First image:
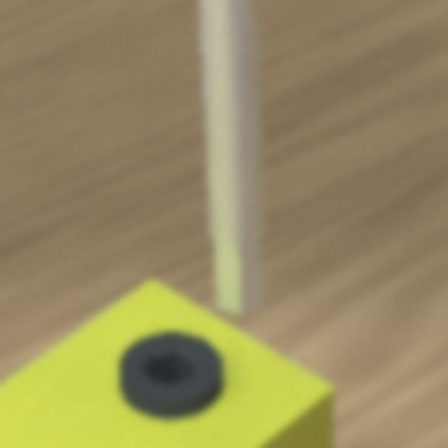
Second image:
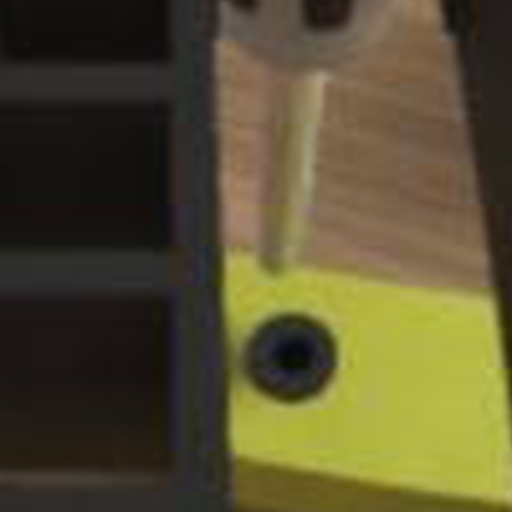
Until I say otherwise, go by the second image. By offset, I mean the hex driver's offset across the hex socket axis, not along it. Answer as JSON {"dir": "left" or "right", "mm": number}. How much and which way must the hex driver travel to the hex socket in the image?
{"dir": "right", "mm": 3.4}

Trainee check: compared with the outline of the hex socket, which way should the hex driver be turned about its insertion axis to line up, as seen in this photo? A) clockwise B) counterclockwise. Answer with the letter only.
A

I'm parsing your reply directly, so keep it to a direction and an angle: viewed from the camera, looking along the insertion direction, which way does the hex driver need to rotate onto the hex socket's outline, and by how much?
clockwise 15°

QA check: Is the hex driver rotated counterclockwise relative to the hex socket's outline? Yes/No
Yes

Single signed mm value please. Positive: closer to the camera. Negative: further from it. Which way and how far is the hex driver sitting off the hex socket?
-7.9

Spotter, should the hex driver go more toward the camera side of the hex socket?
Yes
